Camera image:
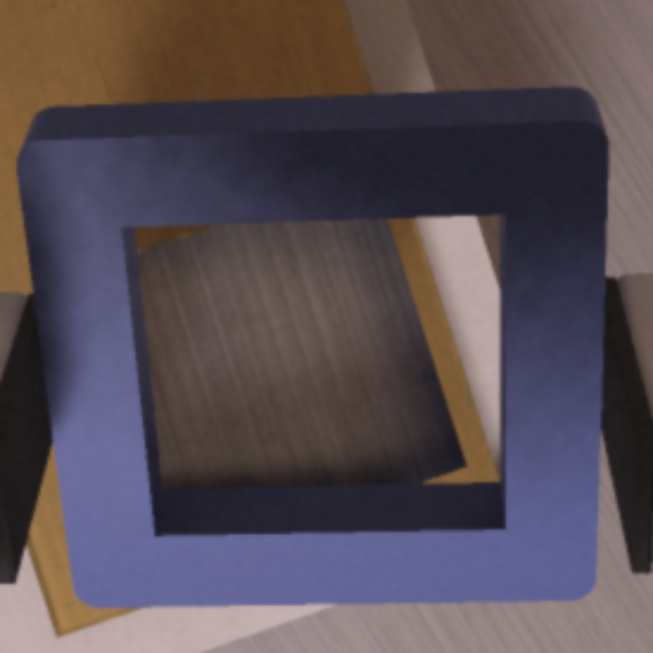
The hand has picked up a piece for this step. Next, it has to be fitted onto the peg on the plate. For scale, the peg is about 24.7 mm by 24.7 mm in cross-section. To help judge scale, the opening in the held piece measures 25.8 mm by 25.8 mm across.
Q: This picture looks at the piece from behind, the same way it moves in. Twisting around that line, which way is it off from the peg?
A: Clockwise.
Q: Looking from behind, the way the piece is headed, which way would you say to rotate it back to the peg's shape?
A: Counterclockwise.
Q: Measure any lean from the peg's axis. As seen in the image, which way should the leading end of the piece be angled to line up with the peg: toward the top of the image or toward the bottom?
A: bottom
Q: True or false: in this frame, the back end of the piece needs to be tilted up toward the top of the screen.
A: True
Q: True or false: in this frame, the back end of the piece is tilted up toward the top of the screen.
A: False
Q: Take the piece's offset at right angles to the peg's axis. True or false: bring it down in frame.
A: True
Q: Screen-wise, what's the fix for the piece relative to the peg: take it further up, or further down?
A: Take it further down on the screen.
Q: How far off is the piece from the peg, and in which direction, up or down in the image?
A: 2.8 mm up
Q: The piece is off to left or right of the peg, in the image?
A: Right
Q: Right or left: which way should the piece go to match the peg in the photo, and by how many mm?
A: Left, 1.7 mm
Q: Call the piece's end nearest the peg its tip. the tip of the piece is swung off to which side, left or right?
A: right
